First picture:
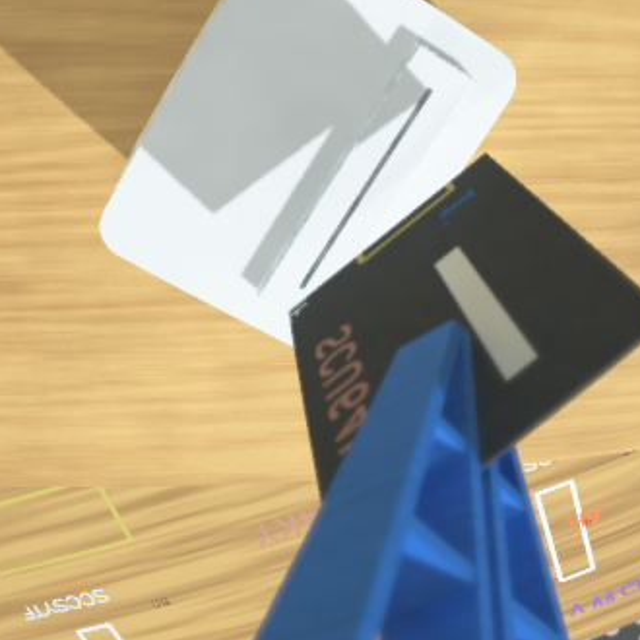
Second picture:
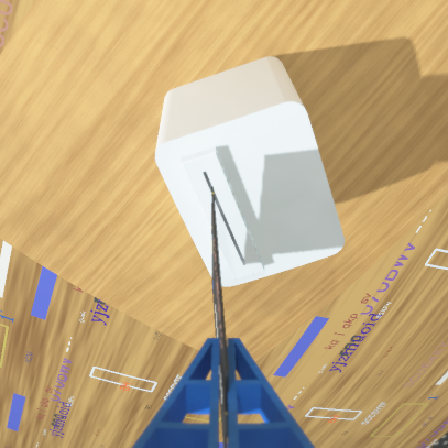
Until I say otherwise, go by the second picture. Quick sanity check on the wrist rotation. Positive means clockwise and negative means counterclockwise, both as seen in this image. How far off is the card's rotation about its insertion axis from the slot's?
19°
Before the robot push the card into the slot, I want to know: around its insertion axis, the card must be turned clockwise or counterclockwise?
Counterclockwise
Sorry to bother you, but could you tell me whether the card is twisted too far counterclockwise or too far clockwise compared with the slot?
Clockwise
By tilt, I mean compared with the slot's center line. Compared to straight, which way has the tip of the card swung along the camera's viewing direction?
Toward the camera
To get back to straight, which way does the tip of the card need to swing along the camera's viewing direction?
Away from the camera
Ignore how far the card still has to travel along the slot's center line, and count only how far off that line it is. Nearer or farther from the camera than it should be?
nearer
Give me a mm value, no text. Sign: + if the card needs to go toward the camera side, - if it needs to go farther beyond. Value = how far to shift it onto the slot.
-0.9
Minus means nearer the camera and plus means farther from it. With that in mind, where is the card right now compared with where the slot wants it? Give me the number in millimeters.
-0.9 mm
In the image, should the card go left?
No
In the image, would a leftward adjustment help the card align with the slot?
No
